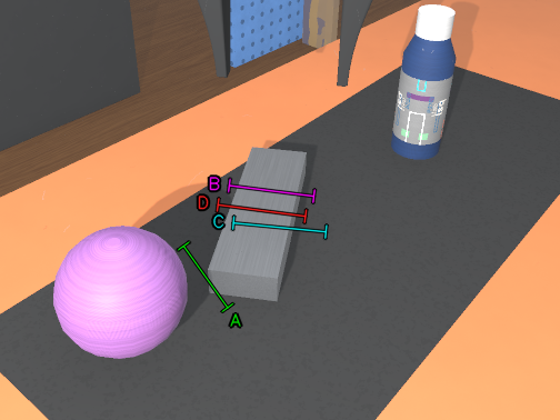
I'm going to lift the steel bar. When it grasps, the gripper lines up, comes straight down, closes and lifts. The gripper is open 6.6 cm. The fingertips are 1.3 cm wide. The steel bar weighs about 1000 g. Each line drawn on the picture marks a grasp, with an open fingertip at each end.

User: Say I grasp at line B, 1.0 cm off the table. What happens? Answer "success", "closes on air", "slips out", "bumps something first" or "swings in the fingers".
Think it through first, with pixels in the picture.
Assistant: Open fingertips: (229, 185) and (313, 196)
Way in: clear.
The fingers overlap it by 1.0 cm from their tips.
Width at the pads: 4.4 cm
Once gripped, the pads press on it head-on.
Weight: about 1000 g
Center of mass: (263, 215), 3.0 cm horizontally from the middle of where it's gripped
That's more twist than the pads can resist.
Answer: swings in the fingers
